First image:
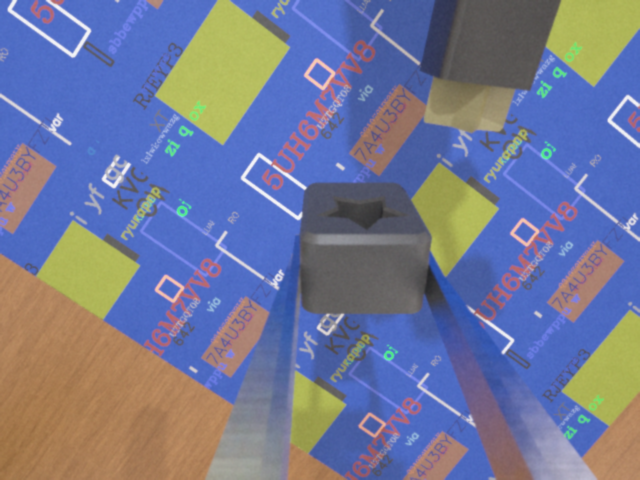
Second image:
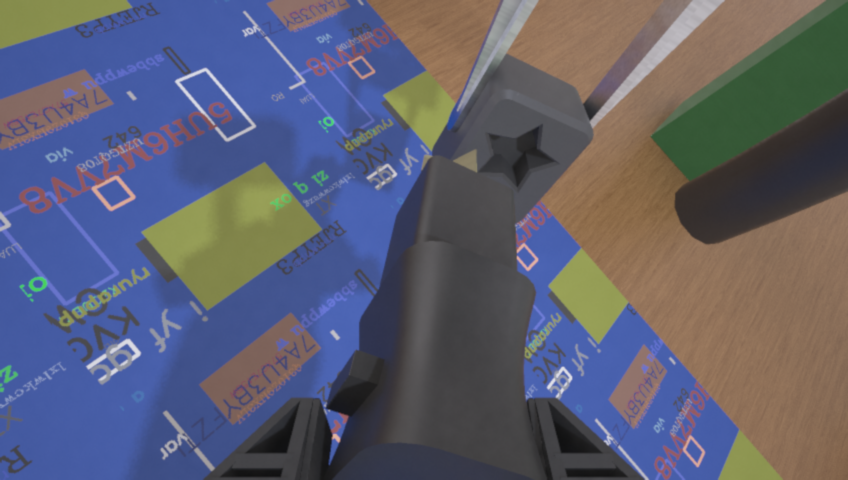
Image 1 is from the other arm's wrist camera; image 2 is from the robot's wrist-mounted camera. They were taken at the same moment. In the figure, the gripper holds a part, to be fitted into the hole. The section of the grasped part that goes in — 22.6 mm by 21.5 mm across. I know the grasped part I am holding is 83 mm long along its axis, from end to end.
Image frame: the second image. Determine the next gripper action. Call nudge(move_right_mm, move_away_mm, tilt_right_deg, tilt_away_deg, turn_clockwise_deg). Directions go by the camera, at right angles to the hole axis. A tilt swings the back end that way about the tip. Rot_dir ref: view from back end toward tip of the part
nudge(18.8, 18.2, 5, 5, 0)
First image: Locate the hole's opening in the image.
[362, 209]
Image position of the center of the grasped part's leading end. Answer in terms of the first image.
[458, 124]
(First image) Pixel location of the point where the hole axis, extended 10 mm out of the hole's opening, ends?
[363, 180]
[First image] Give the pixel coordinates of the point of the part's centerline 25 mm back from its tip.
[485, 26]
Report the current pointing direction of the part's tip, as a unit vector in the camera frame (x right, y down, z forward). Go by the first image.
[-0.12, 0.88, 0.46]
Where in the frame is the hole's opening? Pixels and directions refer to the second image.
[515, 159]
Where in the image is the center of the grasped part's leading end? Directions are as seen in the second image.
[455, 179]
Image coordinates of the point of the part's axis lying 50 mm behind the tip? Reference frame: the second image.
[440, 325]
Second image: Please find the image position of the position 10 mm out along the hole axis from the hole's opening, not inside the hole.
[519, 178]
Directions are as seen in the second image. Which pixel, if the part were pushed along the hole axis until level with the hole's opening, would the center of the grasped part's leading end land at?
[452, 122]
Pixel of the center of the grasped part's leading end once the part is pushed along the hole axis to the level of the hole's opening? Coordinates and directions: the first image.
[444, 214]
